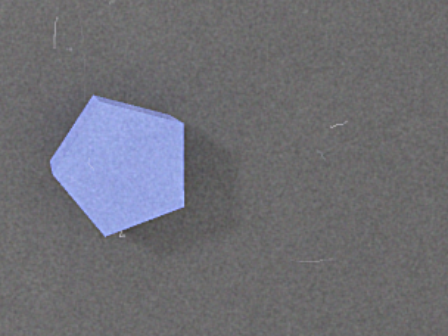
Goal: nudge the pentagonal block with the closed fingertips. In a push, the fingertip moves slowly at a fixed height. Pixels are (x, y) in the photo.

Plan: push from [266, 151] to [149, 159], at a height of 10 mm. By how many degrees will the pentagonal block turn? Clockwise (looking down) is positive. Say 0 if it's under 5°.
0
